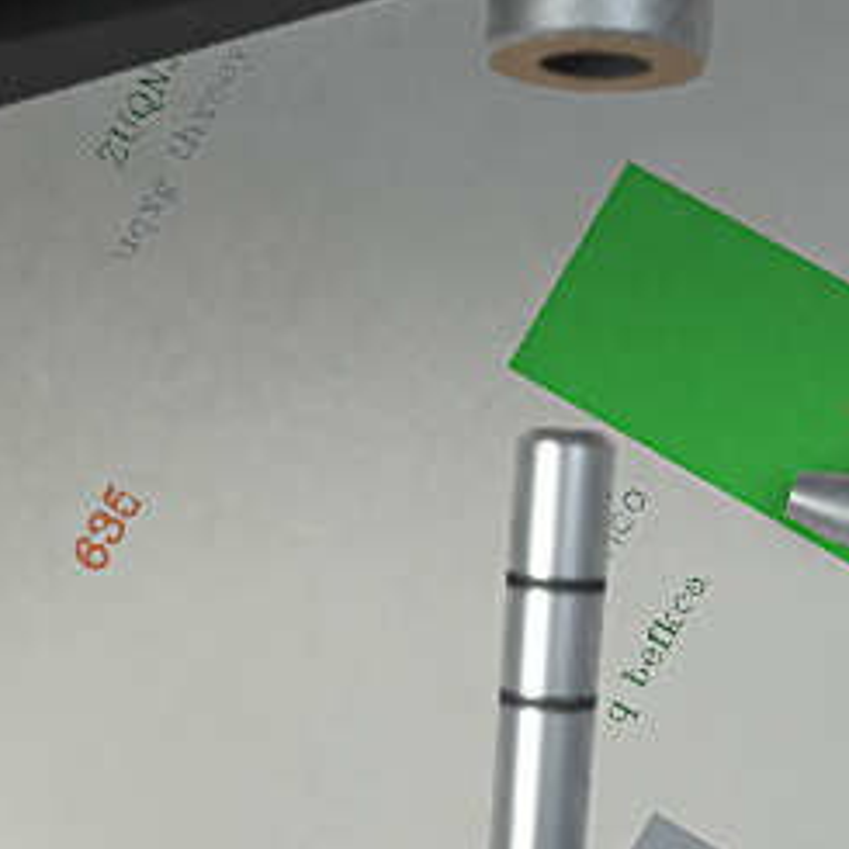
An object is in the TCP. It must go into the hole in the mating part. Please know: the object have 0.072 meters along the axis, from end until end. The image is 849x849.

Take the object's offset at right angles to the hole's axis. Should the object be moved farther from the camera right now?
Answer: No
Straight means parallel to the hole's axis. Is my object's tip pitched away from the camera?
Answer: No.
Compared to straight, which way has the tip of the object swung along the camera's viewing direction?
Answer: Toward the camera
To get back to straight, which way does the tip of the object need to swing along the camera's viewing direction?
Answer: Away from the camera
